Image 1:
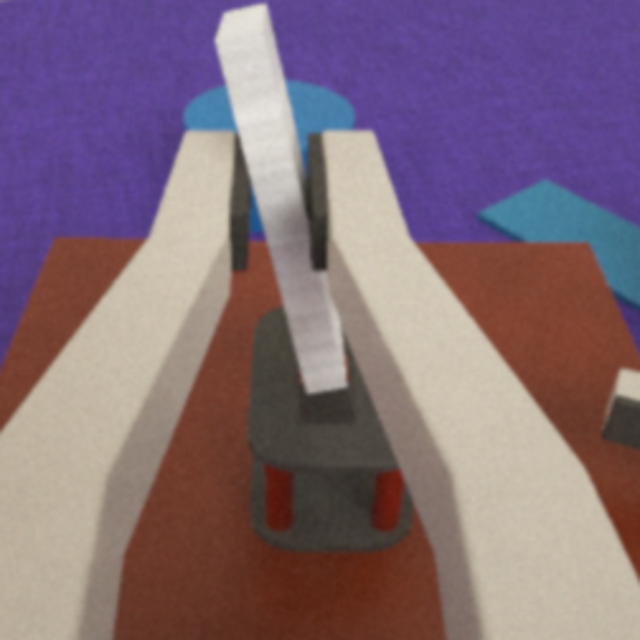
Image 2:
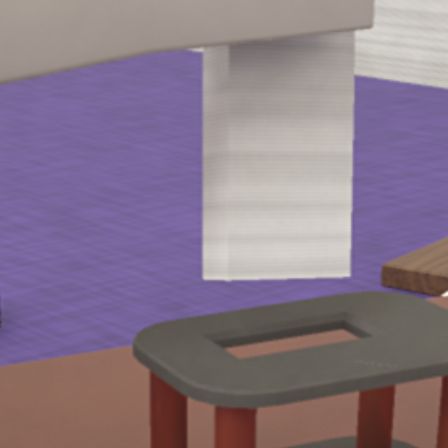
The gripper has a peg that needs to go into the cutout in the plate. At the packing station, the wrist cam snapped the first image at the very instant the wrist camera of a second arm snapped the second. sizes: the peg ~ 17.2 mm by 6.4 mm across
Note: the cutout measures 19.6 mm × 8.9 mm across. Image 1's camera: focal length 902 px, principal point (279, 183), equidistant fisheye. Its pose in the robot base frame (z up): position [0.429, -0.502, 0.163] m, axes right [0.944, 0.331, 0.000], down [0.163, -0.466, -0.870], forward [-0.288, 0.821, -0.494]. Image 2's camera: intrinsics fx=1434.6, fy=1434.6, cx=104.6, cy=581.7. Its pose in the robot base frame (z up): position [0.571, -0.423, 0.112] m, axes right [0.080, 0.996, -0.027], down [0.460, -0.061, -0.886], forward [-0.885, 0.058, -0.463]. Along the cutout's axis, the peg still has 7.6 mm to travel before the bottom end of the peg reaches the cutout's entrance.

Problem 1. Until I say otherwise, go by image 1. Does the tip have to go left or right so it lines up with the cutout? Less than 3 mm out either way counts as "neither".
neither
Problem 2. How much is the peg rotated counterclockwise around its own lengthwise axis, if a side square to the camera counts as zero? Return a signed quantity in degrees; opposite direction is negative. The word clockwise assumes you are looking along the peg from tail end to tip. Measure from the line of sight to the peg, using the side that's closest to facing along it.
-6
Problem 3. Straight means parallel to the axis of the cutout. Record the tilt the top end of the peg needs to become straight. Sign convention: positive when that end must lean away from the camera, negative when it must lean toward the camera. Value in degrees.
-6°
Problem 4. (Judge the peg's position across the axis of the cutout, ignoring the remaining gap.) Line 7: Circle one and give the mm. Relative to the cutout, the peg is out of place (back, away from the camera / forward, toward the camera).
Forward, toward the camera, 2.7 mm
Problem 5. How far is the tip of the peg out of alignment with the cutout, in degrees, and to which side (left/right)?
13 degrees, right
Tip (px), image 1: (325, 360)
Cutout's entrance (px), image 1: (325, 382)
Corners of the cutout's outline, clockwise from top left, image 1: (300, 346), (348, 347), (352, 421), (299, 421)
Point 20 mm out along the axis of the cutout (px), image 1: (328, 291)
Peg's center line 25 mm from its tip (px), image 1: (293, 230)
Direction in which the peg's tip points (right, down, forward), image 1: [0.22, 0.90, 0.38]
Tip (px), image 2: (276, 278)
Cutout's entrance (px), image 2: (294, 334)
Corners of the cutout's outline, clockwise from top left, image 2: (210, 335), (343, 314), (379, 332), (242, 355)
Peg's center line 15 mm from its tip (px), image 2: (278, 152)
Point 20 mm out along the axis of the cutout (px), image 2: (300, 174)
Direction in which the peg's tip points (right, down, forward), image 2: [0.02, 0.97, 0.23]
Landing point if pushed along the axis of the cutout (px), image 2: (275, 336)
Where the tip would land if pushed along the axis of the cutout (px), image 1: (323, 392)
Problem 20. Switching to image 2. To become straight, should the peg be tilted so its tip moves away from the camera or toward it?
It should be tilted so its tip moves away from the camera.
